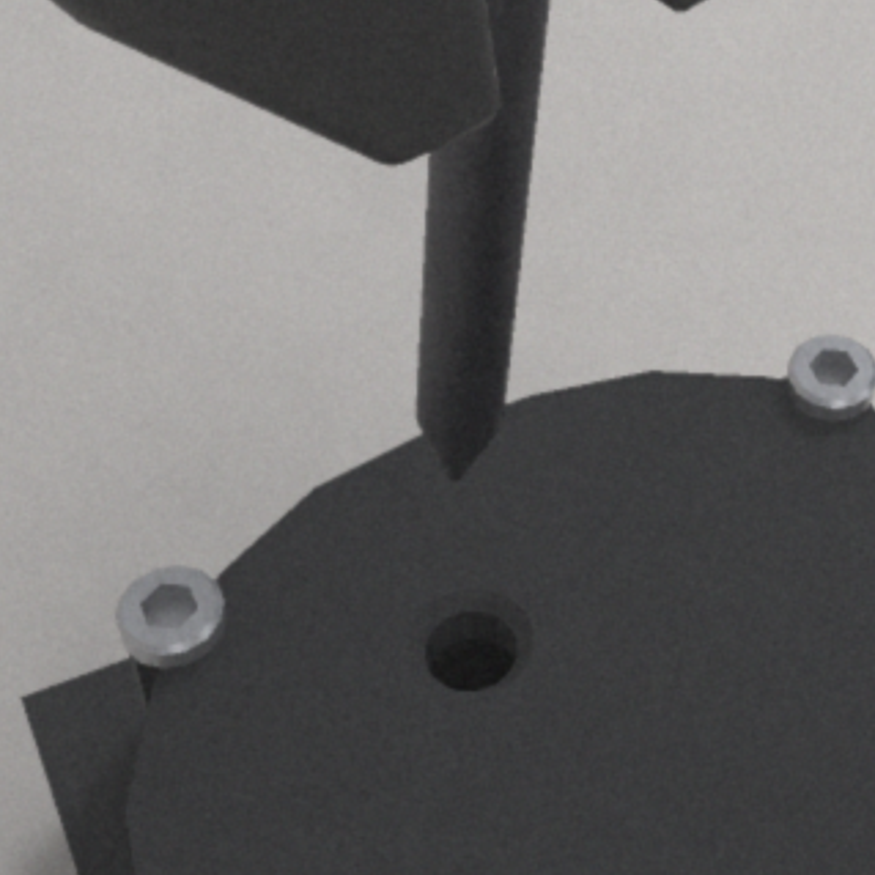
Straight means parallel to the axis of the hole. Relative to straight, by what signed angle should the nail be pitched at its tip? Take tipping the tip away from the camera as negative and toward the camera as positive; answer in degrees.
+5°

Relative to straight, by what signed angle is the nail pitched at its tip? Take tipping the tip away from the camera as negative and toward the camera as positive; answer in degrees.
-5°

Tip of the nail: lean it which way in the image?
Right
